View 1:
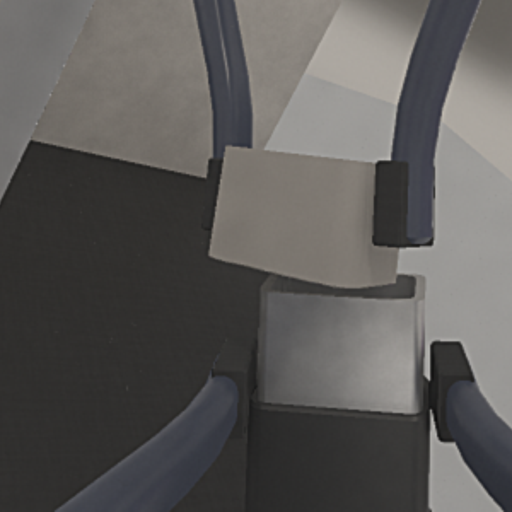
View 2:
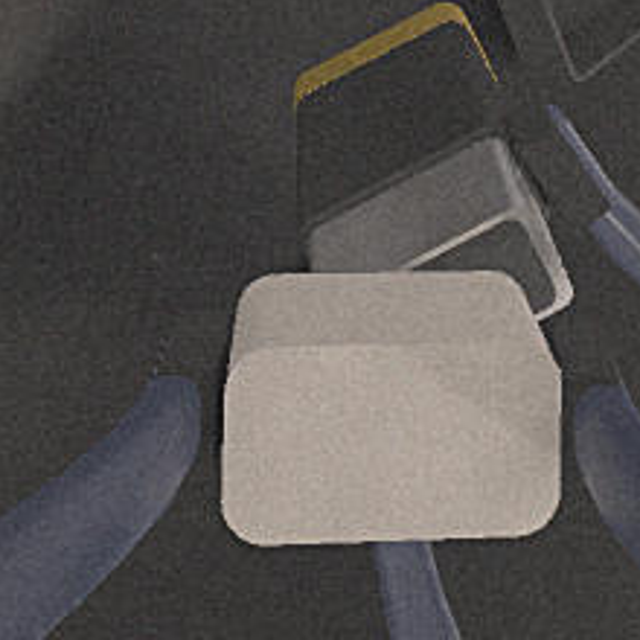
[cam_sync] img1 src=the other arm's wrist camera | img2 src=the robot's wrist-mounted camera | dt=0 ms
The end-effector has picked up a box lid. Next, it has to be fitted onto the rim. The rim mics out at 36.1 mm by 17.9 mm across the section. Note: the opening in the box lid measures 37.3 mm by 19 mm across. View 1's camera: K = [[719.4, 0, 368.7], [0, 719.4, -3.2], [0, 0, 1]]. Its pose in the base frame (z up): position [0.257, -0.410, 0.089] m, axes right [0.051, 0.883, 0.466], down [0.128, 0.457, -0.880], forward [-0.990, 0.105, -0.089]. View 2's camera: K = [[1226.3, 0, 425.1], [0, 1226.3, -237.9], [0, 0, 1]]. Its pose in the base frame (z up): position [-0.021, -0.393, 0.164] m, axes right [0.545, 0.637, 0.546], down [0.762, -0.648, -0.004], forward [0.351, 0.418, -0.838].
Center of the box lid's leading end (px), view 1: (300, 268)
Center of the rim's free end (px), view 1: (345, 282)
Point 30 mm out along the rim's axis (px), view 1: (349, 149)
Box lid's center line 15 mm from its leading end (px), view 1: (308, 200)
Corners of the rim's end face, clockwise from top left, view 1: (276, 266), (426, 274), (424, 302), (257, 291)
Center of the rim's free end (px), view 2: (443, 308)
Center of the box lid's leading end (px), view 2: (382, 355)
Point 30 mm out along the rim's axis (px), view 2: (474, 449)
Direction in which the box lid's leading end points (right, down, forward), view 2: [-0.10, 0.06, 0.99]
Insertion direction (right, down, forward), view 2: [-0.11, -0.13, 0.98]
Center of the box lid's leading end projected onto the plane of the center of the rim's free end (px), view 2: (380, 344)
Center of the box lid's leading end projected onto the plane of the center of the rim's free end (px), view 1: (299, 280)

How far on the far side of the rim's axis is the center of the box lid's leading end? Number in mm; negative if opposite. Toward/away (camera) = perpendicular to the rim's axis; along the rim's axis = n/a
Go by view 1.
1.2

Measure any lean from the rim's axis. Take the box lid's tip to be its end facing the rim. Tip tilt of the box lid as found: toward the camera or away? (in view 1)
As found, the tip is tilted 9° toward the camera.

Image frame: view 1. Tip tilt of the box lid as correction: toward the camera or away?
As correction, the tip should be tilted 9° away from the camera.

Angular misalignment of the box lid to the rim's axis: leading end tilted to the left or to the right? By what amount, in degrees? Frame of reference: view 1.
6 degrees left

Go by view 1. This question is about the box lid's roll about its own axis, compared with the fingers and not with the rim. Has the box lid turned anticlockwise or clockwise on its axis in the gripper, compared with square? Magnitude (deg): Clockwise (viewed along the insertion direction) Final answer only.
1 degree anticlockwise

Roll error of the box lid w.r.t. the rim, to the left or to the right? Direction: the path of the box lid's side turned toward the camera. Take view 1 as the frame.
Left

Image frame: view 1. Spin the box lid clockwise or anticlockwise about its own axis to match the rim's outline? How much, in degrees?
29 degrees anticlockwise

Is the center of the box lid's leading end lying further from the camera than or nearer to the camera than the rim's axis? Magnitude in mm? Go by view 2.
3.5 mm further

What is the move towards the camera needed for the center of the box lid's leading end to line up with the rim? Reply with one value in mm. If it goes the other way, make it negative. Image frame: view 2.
3.5
